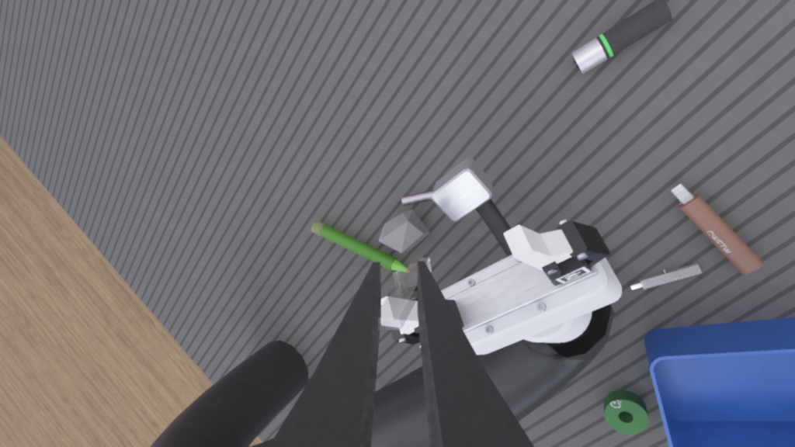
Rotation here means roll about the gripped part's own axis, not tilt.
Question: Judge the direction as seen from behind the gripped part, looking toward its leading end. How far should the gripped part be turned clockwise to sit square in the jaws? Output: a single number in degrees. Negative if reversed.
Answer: 10
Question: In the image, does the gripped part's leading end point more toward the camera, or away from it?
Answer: Away
